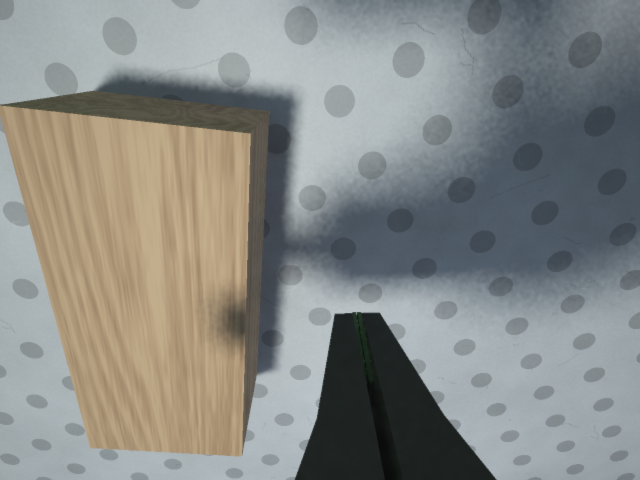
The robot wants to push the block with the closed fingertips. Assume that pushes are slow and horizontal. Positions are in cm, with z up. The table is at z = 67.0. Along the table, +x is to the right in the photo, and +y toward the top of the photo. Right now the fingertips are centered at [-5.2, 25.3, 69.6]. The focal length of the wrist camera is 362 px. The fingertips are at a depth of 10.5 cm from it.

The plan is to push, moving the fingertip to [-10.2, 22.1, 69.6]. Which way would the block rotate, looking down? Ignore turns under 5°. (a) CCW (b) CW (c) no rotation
b

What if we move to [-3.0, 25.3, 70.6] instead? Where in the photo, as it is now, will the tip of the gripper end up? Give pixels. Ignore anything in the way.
[444, 346]

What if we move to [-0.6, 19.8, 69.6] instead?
[478, 441]
